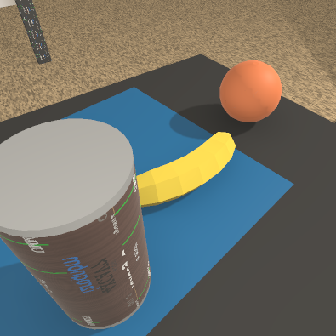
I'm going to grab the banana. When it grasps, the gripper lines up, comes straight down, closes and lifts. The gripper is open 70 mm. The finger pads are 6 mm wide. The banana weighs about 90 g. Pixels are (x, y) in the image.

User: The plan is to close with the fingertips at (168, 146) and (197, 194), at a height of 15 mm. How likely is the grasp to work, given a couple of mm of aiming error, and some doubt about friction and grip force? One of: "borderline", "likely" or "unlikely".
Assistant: borderline
